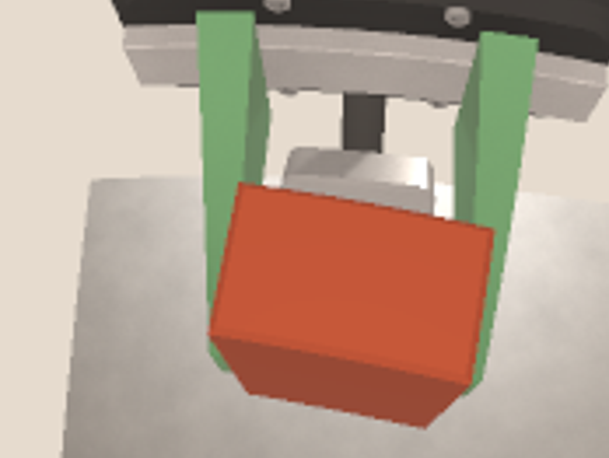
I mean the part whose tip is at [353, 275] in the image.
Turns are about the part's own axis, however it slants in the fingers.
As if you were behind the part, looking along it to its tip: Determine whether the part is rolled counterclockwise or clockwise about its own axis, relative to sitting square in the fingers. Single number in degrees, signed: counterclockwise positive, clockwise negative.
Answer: 5.6
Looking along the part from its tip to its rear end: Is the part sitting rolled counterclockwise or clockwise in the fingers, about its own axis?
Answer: clockwise
